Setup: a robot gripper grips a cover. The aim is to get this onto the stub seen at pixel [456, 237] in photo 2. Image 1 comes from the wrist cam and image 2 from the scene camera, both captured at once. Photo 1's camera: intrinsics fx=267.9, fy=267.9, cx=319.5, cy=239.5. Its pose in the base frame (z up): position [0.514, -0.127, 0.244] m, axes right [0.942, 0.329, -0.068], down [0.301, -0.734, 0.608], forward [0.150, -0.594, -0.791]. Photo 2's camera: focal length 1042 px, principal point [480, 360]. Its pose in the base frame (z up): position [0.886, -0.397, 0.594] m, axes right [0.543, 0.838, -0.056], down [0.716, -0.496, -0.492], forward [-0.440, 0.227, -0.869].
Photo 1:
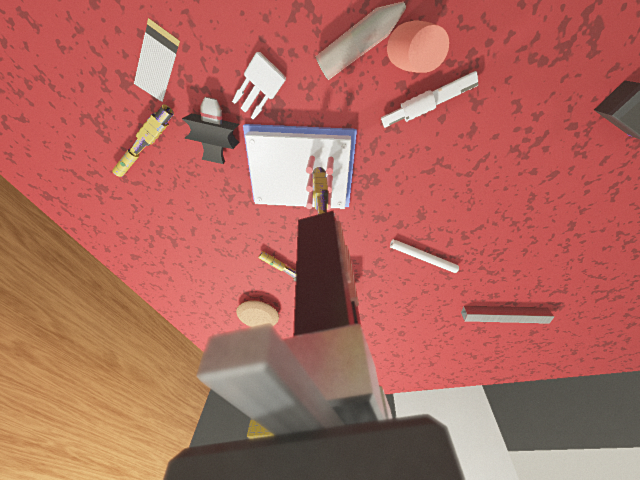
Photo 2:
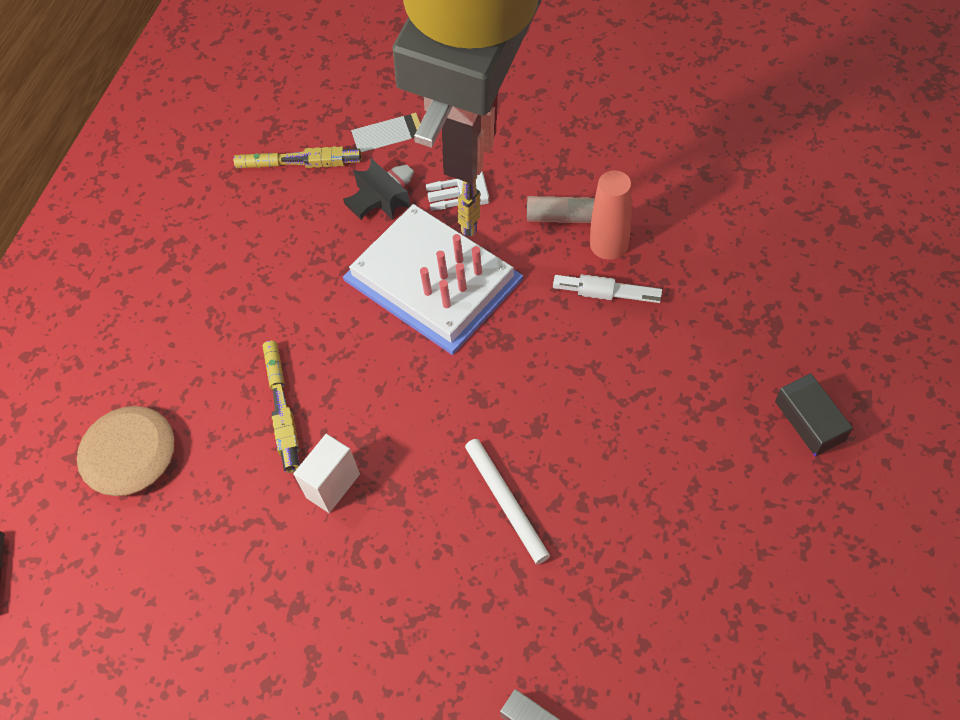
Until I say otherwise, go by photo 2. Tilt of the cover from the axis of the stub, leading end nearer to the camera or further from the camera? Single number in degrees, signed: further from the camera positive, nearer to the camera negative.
6

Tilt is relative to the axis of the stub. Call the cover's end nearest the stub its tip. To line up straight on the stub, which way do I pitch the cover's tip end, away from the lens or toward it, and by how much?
Toward the lens, 6°

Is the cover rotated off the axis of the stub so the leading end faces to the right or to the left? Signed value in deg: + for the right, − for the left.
-3

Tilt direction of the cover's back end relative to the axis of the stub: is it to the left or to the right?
Right

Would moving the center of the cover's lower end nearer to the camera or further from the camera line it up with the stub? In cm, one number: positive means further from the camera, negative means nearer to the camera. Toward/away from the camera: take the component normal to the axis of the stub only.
0.39

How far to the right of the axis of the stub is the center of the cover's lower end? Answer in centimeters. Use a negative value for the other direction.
0.87

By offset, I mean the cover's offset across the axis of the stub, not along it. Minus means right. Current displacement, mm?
-8.7 mm
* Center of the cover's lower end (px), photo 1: [319, 173]
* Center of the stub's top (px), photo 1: [309, 170]
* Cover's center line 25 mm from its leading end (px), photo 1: [320, 189]
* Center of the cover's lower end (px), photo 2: [469, 229]
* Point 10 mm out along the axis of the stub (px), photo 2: [455, 228]
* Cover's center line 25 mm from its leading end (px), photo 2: [469, 208]
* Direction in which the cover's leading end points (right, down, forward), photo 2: [-0.01, 0.41, 0.91]
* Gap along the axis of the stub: 1.18 cm
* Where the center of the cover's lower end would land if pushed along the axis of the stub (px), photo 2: [470, 240]
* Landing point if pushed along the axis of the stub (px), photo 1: [320, 166]

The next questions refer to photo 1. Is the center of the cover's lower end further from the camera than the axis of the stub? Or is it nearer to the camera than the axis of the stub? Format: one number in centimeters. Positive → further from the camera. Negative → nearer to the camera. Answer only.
-0.50
